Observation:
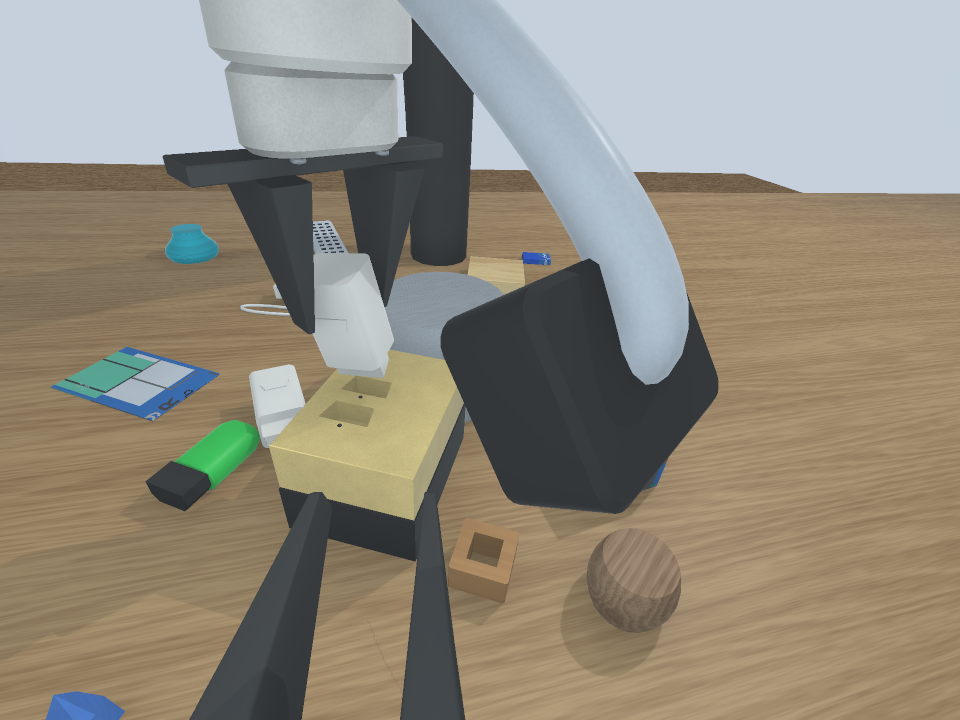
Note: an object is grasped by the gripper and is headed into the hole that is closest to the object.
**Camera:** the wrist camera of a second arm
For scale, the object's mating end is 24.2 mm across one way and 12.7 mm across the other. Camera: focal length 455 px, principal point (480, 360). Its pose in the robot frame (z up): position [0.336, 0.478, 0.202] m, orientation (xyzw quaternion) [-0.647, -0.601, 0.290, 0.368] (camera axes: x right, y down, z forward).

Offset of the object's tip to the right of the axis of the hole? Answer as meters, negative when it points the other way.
-0.0001
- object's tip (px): (366, 367)
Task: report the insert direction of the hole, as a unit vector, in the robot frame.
[0.00, 0.00, -1.00]
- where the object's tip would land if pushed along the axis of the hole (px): (368, 384)
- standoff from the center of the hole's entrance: 0.0103 m
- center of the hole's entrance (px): (368, 386)
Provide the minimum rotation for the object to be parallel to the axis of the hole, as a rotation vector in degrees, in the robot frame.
[-11, -7, 0]
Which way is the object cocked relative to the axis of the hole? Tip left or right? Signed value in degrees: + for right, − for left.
+11
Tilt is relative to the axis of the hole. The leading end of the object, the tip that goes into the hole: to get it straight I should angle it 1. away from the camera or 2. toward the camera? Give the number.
2
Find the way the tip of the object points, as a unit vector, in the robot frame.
[-0.12, 0.18, -0.98]
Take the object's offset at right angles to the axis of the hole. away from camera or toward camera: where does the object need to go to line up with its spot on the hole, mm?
toward camera, 1.9 mm
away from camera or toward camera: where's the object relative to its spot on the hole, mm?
away from camera, 1.9 mm
